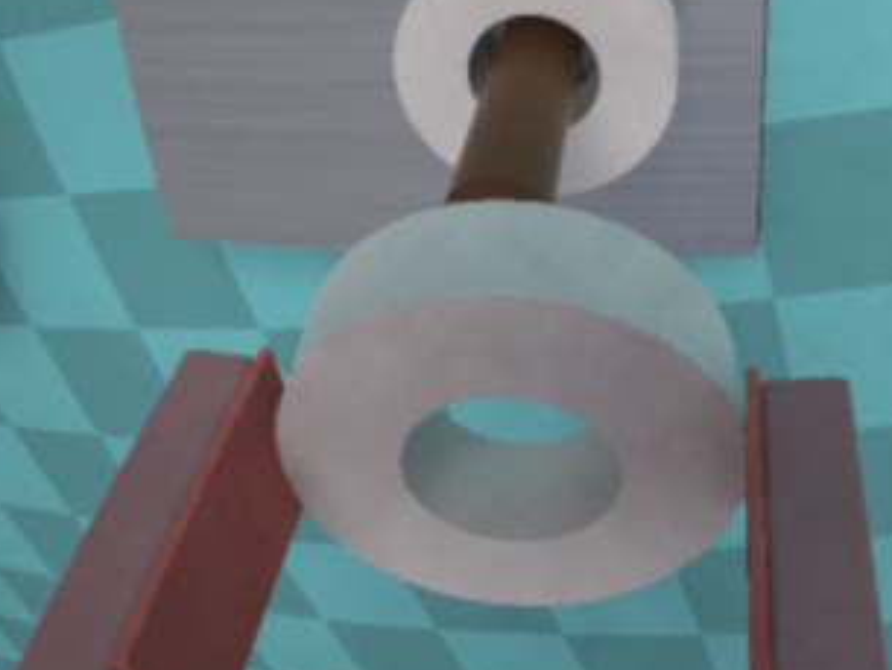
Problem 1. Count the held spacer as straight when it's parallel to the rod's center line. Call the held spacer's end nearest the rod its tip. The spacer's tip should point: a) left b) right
b
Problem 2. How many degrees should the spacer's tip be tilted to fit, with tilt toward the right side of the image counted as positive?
3°
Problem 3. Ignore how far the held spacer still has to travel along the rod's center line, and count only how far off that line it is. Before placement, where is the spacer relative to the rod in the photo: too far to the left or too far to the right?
It's too far to the right.
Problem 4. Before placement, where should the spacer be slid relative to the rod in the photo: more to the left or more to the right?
It should be slid more to the left.
